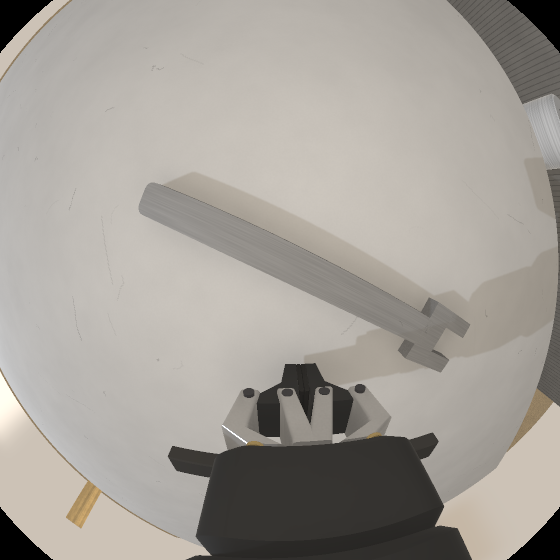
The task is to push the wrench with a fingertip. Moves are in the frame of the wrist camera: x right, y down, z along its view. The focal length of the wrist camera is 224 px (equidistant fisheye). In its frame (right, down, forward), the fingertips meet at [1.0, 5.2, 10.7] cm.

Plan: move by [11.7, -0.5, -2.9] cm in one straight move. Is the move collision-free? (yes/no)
yes

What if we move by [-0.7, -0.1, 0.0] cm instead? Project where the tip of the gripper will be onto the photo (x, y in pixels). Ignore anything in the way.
[285, 378]

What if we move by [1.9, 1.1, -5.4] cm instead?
[366, 467]

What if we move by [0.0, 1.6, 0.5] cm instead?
[298, 401]

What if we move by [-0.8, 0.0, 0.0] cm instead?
[284, 381]

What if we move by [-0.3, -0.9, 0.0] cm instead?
[293, 364]
